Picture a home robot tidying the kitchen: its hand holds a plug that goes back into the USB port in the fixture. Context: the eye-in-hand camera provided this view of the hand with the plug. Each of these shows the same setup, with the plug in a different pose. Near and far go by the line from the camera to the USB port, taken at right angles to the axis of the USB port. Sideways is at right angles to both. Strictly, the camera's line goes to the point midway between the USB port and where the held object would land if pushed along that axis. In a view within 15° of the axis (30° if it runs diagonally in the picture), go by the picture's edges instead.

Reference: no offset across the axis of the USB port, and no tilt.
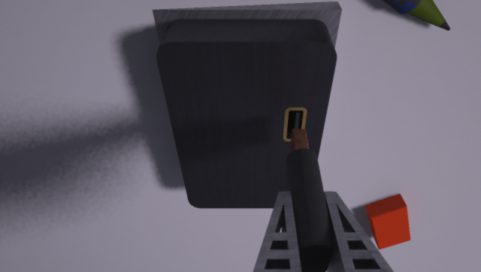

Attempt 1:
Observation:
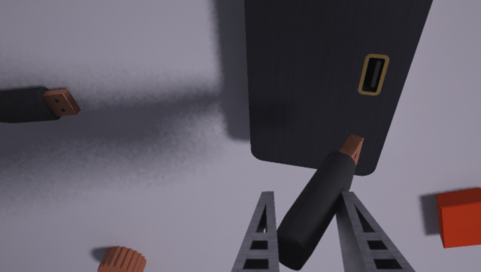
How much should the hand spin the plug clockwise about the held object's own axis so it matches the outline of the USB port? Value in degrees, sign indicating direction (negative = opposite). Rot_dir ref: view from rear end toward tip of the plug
0

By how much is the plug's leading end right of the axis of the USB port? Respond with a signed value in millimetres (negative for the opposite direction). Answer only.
-5
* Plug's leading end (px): (353, 149)
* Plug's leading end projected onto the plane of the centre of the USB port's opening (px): (356, 110)

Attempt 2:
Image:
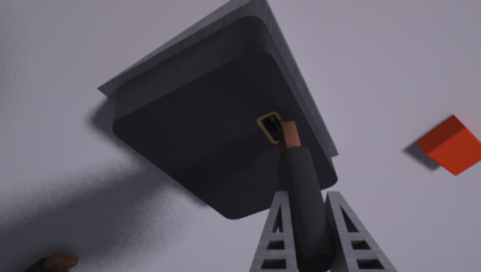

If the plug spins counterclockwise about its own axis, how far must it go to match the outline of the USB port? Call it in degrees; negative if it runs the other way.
+27

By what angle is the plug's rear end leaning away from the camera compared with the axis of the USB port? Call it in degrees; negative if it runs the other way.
0

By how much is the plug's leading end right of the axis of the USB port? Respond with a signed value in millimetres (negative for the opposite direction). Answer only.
+3
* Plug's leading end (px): (285, 134)
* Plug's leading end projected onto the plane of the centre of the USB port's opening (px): (284, 127)

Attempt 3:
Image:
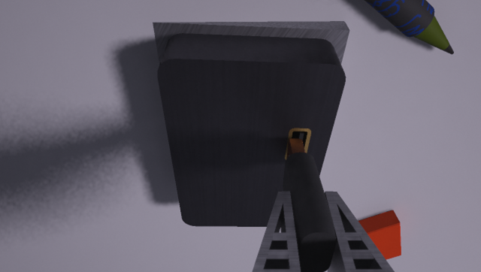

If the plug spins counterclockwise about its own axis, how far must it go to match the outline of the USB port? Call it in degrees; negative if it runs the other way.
-1

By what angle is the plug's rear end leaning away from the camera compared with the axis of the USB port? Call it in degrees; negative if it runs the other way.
-9

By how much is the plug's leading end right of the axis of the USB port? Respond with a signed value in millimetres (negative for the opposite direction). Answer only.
-2
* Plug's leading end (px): (293, 153)
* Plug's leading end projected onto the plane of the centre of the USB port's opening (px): (292, 149)

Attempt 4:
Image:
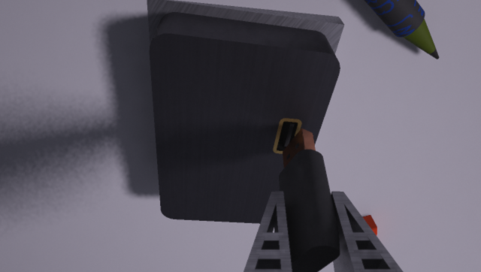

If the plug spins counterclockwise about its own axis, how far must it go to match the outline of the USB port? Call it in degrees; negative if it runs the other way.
+20

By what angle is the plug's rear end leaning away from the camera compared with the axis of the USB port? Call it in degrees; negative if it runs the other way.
+2

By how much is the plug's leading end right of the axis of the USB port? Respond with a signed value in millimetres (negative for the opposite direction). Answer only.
+3
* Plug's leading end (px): (296, 142)
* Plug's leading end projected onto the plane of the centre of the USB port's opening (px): (295, 137)

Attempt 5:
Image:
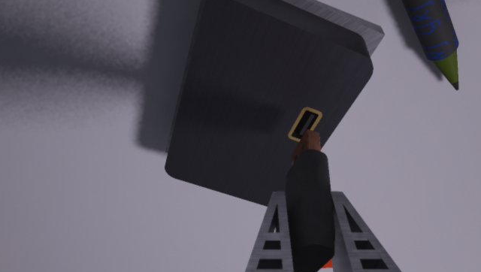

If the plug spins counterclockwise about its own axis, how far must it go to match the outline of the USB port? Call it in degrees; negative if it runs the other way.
0

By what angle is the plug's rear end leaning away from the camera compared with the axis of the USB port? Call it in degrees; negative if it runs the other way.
0

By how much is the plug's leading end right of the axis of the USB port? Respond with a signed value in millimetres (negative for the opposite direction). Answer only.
0
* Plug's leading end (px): (305, 143)
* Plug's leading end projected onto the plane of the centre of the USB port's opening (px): (304, 125)

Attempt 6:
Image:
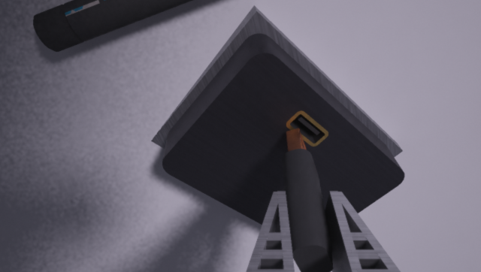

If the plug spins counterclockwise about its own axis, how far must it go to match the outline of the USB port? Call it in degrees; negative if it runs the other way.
+27

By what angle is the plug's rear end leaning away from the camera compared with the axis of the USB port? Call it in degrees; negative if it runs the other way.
+4

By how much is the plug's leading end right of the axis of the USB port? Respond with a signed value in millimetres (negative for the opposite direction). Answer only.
-5
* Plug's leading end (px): (297, 142)
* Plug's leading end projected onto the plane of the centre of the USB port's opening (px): (296, 141)

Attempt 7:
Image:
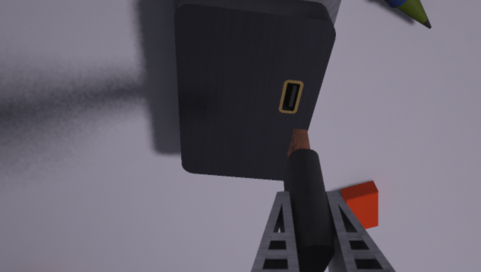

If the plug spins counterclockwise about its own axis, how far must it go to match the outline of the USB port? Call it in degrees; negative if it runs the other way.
0

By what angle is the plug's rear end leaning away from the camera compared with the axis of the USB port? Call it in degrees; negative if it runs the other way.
0

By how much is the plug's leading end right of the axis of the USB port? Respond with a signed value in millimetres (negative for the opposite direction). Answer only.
0
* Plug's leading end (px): (296, 142)
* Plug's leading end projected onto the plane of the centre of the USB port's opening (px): (290, 97)
